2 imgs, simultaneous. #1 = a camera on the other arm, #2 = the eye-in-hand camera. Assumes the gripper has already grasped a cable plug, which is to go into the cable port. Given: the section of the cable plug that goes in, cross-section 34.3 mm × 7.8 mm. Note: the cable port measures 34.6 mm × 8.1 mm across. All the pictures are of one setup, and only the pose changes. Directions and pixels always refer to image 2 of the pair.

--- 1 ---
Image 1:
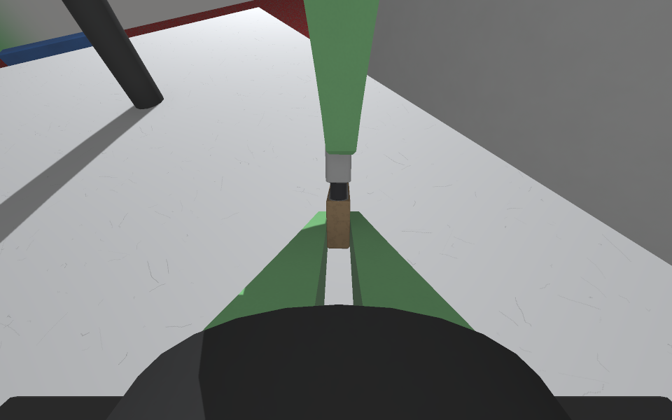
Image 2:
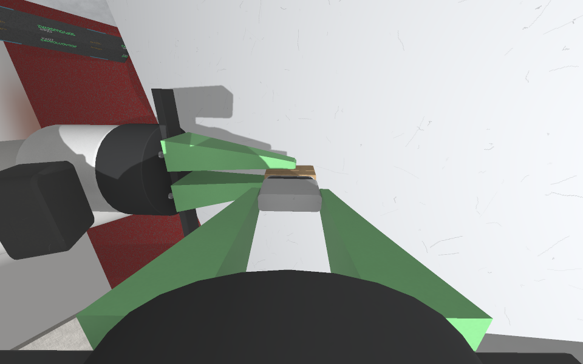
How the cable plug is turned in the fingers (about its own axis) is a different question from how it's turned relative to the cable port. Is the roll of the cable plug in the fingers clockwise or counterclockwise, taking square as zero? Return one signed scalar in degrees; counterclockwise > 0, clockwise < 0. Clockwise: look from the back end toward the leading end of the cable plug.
0.0
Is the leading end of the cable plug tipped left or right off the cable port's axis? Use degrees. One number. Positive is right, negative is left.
0.0
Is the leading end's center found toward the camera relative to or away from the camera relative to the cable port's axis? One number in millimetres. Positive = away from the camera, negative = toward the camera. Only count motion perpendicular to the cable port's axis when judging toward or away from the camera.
0.0
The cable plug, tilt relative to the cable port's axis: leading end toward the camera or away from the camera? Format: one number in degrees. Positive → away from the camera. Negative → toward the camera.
0.0

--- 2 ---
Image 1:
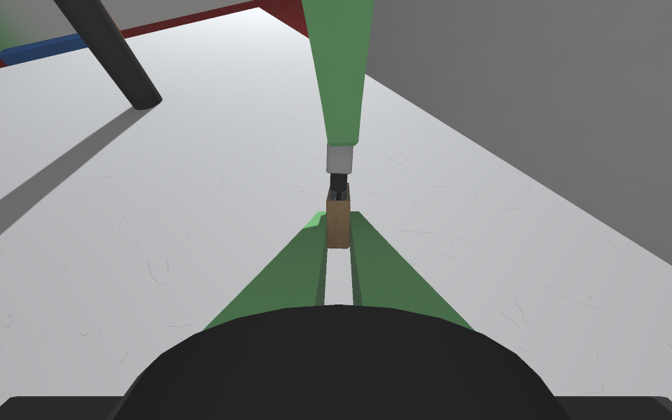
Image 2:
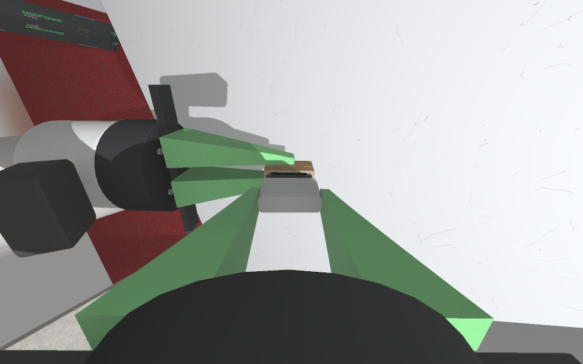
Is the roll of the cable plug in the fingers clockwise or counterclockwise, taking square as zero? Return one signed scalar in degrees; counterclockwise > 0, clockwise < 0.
-0.1
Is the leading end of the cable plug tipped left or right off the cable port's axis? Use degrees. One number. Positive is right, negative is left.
-0.9
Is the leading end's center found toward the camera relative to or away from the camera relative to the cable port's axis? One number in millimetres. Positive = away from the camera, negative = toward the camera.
-0.1
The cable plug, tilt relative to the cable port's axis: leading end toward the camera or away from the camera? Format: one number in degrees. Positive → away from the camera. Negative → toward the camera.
-2.6

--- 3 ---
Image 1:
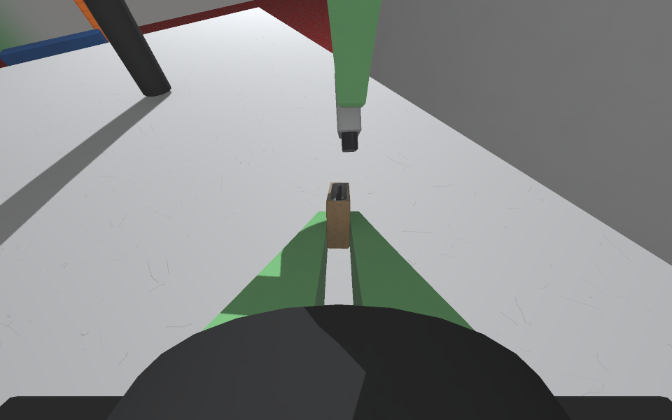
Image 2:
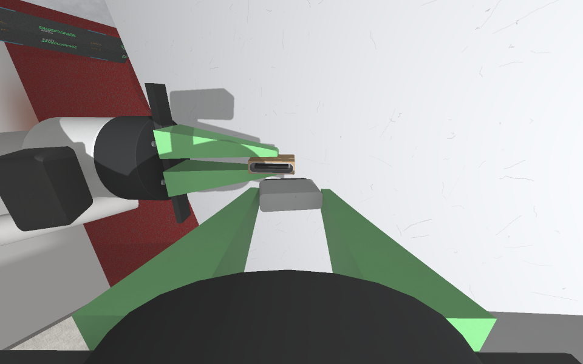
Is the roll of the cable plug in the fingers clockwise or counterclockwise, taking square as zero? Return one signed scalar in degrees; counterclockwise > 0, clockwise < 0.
0.2
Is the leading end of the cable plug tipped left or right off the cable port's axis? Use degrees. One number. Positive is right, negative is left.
-7.7
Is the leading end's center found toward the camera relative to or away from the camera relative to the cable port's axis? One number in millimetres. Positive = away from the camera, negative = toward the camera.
3.4
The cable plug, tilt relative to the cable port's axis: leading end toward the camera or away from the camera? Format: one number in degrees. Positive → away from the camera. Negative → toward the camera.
4.5
